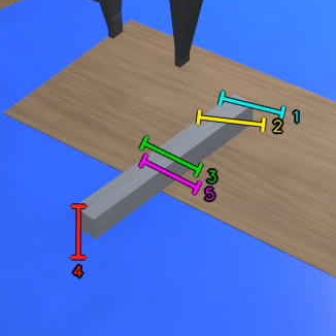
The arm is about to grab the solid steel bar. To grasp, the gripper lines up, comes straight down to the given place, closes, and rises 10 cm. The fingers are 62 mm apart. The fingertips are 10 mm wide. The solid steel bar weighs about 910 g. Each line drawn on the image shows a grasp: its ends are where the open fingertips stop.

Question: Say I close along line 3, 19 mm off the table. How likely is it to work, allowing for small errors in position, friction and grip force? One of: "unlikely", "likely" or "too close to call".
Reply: likely
